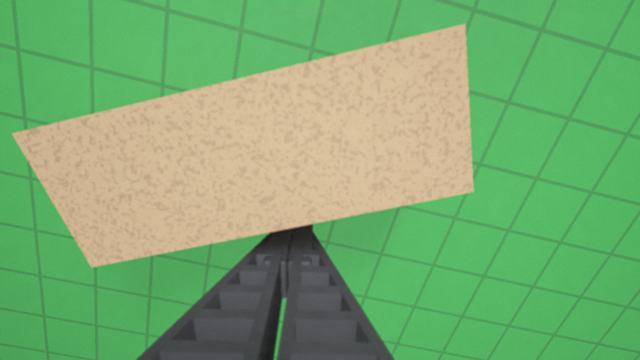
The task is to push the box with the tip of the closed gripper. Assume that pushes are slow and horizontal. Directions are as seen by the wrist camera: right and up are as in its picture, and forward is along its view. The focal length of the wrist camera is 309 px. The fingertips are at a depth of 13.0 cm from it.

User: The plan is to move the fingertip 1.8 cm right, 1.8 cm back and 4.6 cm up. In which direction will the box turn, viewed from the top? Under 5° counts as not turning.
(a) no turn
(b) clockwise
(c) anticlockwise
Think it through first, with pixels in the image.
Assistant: The push goes from (293, 237) to (338, 121).
In the image, it goes mostly up.
The center of mass is at (262, 145). Projected to the push's height, it's at (266, 140).
The push's line passes right of the center of mass.
Pushing up, right of the center of mass, turns it counterclockwise.
Answer: c

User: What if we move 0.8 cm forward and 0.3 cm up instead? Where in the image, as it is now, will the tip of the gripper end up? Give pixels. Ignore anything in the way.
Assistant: (295, 227)

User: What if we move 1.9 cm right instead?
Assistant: (338, 237)
